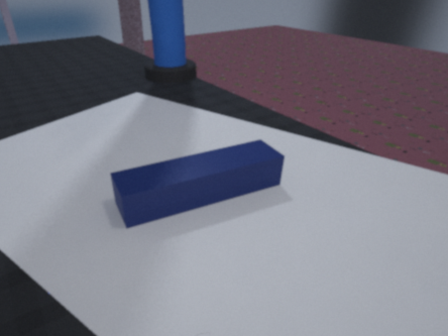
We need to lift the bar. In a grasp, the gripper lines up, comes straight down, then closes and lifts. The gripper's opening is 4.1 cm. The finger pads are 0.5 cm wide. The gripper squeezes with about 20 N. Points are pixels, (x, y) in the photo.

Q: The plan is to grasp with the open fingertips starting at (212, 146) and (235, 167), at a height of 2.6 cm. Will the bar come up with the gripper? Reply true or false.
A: false
